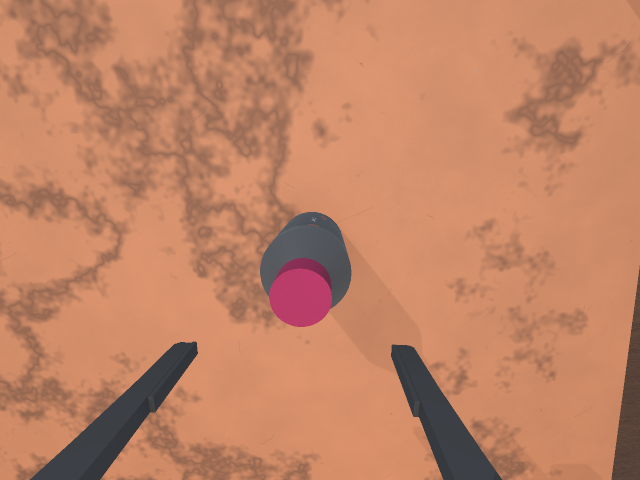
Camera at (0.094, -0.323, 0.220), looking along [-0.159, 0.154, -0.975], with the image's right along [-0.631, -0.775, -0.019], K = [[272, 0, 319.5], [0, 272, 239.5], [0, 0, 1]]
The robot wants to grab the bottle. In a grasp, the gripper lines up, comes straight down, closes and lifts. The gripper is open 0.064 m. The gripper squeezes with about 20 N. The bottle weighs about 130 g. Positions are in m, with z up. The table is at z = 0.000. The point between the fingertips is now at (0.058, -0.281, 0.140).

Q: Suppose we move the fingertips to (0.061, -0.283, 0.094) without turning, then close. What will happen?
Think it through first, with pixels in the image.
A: Open fingertips: (239, 284) and (369, 285)
Their height above the table: 0.094 m
Way in: clear.
The fingers overlap it by 0.014 m from their tips.
Width at the pads: 0.027 m
Once gripped, the pads press on it head-on.
Weight: about 130 g
Center of mass: (308, 258), 0.001 m horizontally from the middle of where it's gripped
The pads can hold that.
Answer: It's held firmly, and lifts cleanly.
